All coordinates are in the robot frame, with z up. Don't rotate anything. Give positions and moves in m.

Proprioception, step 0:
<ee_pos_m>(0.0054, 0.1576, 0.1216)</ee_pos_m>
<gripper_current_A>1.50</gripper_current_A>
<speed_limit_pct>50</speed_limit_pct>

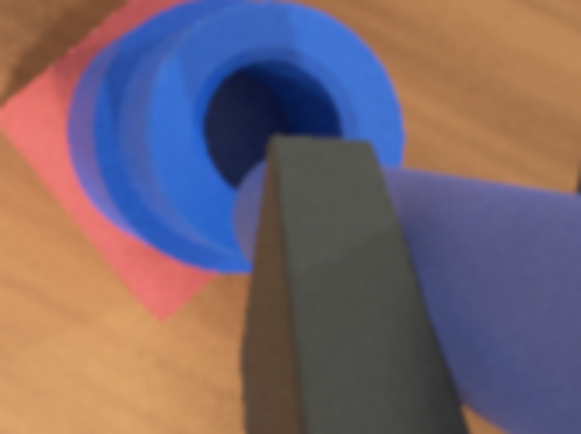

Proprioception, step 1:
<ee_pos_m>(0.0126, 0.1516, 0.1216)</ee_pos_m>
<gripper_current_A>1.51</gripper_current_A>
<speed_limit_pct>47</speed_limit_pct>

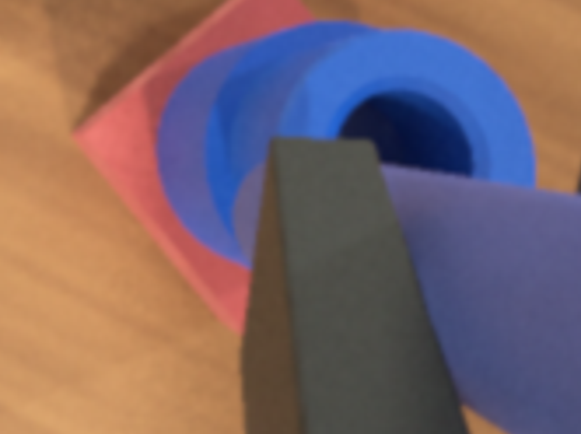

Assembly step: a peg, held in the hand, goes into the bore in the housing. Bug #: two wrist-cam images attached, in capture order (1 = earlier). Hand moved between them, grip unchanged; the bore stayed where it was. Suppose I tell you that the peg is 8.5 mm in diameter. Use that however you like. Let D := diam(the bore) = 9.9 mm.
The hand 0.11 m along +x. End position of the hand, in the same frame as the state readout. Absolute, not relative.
(0.1226, 0.1516, 0.1216)
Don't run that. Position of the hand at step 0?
(0.0054, 0.1576, 0.1216)
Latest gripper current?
1.51 A
